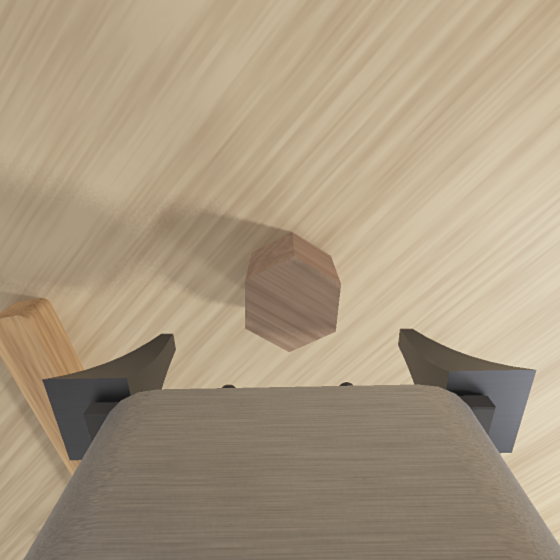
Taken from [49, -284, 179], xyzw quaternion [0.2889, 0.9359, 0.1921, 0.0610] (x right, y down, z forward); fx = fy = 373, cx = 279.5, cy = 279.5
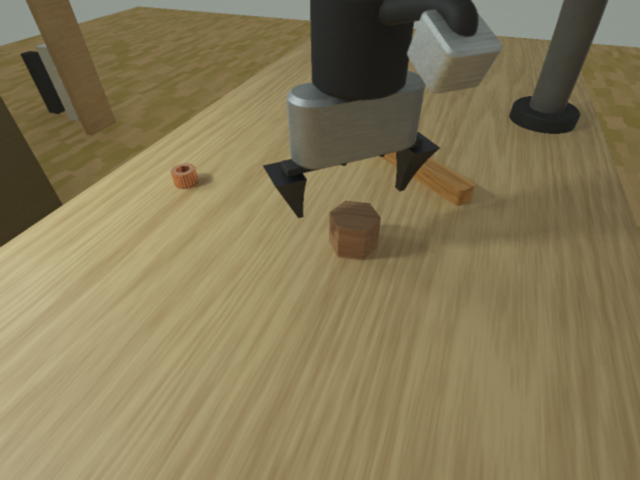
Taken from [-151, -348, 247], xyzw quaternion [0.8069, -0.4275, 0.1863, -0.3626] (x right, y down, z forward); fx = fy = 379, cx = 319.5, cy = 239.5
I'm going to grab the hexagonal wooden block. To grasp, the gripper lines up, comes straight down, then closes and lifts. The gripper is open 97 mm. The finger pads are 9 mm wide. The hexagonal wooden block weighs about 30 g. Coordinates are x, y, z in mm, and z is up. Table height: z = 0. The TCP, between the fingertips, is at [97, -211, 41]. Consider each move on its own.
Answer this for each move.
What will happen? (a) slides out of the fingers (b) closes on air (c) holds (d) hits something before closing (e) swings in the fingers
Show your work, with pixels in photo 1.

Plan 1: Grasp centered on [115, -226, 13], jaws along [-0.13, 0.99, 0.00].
Open fingertips: [165, 235] and [302, 364]
Their height above the table: 13 mm
Way in: clear.
The fingers overlap it by 23 mm from their tips.
They meet a corner or a slope.
That's too steep for friction to hold.
Answer: a

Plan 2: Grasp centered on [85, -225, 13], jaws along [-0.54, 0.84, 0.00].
Open fingertips: [193, 237] and [378, 309]
Their height above the table: 13 mm
Way in: clear.
The fingers overlap it by 22 mm from their tips.
Width at the pads: 44 mm
Once gripped, the pads press on it about 10° from head-on.
Weight: about 30 g
Center of mass: [290, 289], 6 mm horizontally from the middle of where it's gripped
The pads can hold that.
Answer: c

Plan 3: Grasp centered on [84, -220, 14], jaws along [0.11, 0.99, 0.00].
Open fingertips: [246, 194] and [338, 357]
Their height above the table: 14 mm
Way in: clear.
The fingers overlap it by 22 mm from their tips.
Width at the pads: 39 mm
Once gripped, the pads press on it head-on.
Weight: about 30 g
Center of mass: [290, 289], 3 mm horizontally from the middle of where it's gripped
The pads can hold that.
Answer: c

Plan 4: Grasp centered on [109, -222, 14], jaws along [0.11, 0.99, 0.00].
Open fingertips: [199, 221] and [297, 376]
Their height above the table: 14 mm
Way in: clear.
The fingers overlap it by 22 mm from their tips.
They meet a corner or a slope.
That's too steep for friction to hold.
Answer: a

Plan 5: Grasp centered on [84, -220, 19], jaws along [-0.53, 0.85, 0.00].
Open fingertips: [199, 249] and [386, 324]
Their height above the table: 19 mm
Way in: clear.
The fingers overlap it by 17 mm from their tips.
Width at the pads: 45 mm
Once gripped, the pads press on it head-on.
Weight: about 30 g
Center of mass: [290, 289], 3 mm horizontally from the middle of where it's gripped
The pads can hold that.
Answer: c

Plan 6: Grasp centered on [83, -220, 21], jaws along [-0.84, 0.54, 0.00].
Open fingertips: [195, 290] and [403, 286]
Their height above the table: 21 mm
Way in: clear.
The fingers overlap it by 15 mm from their tips.
Width at the pads: 40 mm
Once gripped, the pads press on it head-on.
Weight: about 30 g
Center of mass: [290, 289], 2 mm horizontally from the middle of where it's gripped
The pads can hold that.
Answer: c

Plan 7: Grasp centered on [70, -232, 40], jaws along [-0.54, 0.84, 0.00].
Open fingertips: [196, 224] and [417, 311]
Their height above the table: 40 mm
Way in: clear.
Between the pads: nothing. They close 5 mm short of it.
Answer: b

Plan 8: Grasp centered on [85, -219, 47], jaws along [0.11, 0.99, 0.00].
Open fingertips: [237, 214] and [347, 402]
Their height above the table: 47 mm
Way in: clear.
Between the pads: nothing. They close 11 mm short of it.
Answer: b
